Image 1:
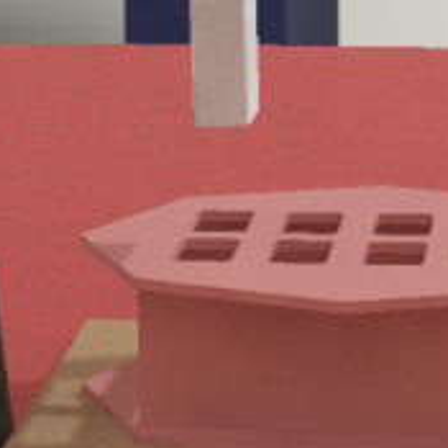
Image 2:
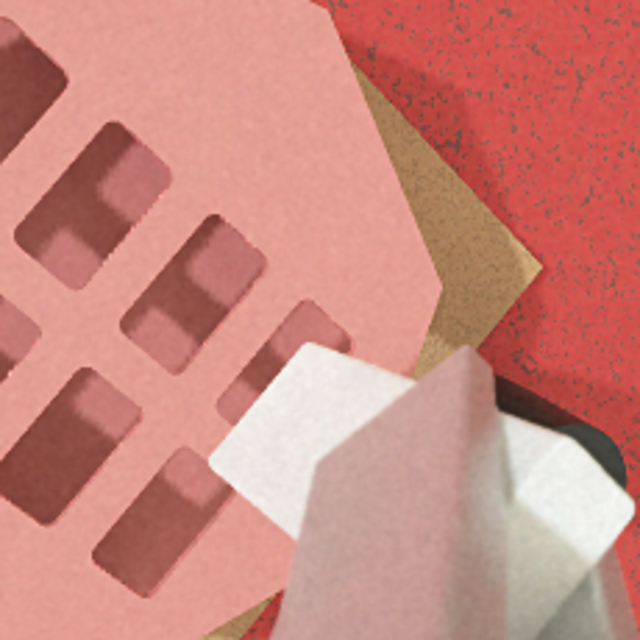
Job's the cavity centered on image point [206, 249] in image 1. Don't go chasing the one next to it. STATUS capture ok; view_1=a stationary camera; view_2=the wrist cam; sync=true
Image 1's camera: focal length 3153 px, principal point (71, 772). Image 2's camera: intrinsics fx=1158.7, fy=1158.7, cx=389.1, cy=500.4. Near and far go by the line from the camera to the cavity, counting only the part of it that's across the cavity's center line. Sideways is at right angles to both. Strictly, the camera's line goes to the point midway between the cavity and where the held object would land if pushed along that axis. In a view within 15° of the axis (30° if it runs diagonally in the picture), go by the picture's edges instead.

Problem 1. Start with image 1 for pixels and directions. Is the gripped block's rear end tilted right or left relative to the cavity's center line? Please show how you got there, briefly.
Tip at (227, 118)
20 mm back along its center line: (223, 16)
If it were straight, that would be at (227, 16)
The difference has a component of 4.6 px left
At about 5.07 px/mm, that's 4.6 / 5.07 = 0.9 mm
Its rear end leans asin(0.9 / 20) = 3° that way, so its tip points right
=> Left
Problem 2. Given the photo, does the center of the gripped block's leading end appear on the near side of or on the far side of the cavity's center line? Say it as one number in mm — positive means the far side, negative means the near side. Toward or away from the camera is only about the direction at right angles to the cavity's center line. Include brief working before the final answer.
Image 1: tip at (227, 118), cavity at (206, 249)
Image 2: tip at (285, 425), cavity at (287, 375)
Let g be the gap along the axis, d the offset away from image 1's camera, and s the offset to the right in image 1
s ≈ 4.1 mm
In image 1 it looks 25.6 mm out along the axis: 0.98 g + 0.2 d = 25.6
In image 2 it looks 6.2 mm across the axis (down is positive): 0.98 d - 0.21 s = 6.2
Solving: g = 24.7 mm, d = 7.2 mm
=> 7.2
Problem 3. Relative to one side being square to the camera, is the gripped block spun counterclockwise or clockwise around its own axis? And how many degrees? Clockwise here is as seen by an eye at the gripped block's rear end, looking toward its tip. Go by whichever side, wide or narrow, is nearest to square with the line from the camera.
7° clockwise
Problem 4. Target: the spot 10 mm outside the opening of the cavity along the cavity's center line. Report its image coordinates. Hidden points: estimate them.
(206, 199)
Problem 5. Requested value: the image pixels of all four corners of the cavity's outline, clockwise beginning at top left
(182, 237), (242, 238), (230, 262), (169, 261)
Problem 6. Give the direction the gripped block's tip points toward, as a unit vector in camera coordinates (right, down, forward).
[0.06, 0.94, 0.35]
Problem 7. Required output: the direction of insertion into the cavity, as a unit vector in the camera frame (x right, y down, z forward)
[0.01, 0.93, 0.36]
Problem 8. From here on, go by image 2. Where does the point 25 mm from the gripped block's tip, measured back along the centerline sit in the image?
(353, 465)
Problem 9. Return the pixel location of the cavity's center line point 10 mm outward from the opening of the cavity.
(306, 383)
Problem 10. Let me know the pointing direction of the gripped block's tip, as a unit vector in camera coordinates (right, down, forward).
[-0.39, -0.24, 0.89]
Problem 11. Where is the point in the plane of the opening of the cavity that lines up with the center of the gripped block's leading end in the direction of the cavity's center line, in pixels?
(239, 400)
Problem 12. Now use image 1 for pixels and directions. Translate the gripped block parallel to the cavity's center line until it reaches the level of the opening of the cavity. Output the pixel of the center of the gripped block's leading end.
(226, 242)
